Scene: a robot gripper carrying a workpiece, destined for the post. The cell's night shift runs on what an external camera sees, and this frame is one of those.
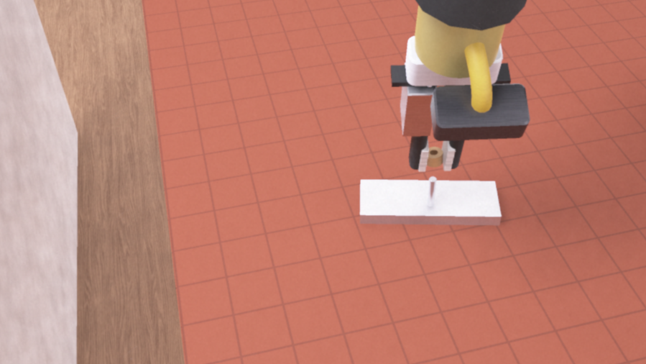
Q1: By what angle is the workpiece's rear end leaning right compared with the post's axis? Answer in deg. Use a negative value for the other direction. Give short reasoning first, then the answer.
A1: Bottom at (434, 161)
10 mm back along its center line: (433, 153)
If it were straight, that would be at (435, 153)
The difference has a component of 1.2 px left
At about 1.11 px/mm, that's 1.2 / 1.11 = 1.1 mm
Its rear end leans asin(1.1 / 10) = 6° that way, so its bottom points right
So: -6
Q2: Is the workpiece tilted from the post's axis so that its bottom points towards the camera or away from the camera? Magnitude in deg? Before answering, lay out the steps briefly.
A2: If it were straight, the workpiece would be seen about 49° from end-on
It's seen about 50° from end-on
Its rear end leans 50 - 49 = 1° away from the camera, so its bottom points towards the camera
So: 1 degree towards
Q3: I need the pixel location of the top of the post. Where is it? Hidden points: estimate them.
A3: (432, 178)
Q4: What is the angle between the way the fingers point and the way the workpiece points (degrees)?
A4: 19
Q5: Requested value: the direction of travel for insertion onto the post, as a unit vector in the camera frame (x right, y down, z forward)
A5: [0.00, 0.72, 0.69]
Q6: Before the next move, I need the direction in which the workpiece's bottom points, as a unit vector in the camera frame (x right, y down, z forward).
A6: [0.10, 0.75, 0.66]
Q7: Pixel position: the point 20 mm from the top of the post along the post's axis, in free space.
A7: (434, 162)
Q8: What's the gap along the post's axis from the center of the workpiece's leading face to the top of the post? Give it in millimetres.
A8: 18.7 mm
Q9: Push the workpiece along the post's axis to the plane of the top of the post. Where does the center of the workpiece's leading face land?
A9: (432, 176)
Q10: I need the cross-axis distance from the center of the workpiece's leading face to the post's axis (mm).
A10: 2.5
